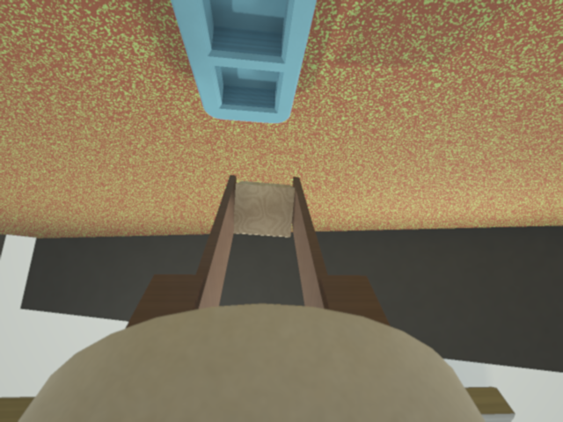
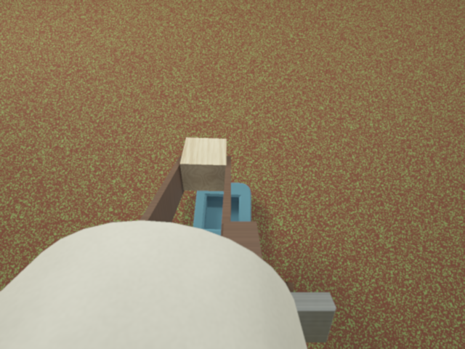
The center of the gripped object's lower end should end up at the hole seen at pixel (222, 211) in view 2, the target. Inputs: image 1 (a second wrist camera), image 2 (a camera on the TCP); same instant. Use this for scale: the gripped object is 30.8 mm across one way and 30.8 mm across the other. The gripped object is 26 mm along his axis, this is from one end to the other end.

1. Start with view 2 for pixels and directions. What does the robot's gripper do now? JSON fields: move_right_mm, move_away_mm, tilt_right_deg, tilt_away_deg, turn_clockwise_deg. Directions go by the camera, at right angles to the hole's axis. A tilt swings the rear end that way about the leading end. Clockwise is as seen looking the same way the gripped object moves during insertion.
{"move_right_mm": 9.6, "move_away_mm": -16.8, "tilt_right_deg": -5, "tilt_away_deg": -21, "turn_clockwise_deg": 2}

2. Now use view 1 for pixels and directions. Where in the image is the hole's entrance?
(247, 92)

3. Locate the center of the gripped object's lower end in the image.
(265, 184)

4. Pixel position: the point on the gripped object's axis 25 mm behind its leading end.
(262, 226)

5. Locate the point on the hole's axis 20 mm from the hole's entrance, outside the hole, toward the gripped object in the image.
(245, 124)

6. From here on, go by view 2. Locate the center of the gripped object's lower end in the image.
(205, 176)

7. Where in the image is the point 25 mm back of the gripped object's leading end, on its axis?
(205, 151)

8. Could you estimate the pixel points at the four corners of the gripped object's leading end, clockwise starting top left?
(188, 163), (225, 164), (225, 191), (183, 190)

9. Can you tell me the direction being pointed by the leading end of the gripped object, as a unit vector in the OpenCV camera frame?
[-0.05, 0.73, 0.69]

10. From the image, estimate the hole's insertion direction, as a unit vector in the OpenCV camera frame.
[-0.02, 0.43, 0.90]

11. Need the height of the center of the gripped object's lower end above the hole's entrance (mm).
48 mm

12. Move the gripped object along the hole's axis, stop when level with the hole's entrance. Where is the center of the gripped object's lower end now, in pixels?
(209, 197)

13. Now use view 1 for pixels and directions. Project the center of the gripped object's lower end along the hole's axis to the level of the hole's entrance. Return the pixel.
(269, 109)
